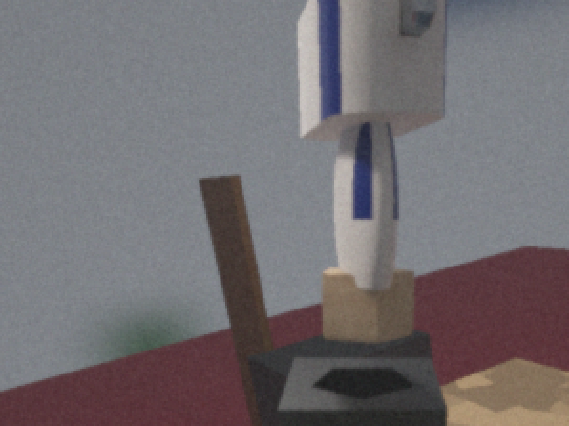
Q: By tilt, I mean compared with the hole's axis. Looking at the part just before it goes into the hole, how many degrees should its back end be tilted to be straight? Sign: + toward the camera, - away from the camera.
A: +5°
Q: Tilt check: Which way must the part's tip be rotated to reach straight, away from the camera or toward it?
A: The tip must be rotated 5° away from the camera.
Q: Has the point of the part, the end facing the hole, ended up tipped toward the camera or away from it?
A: Toward the camera
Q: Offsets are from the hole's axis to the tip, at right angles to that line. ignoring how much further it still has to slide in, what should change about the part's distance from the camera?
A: make it closer
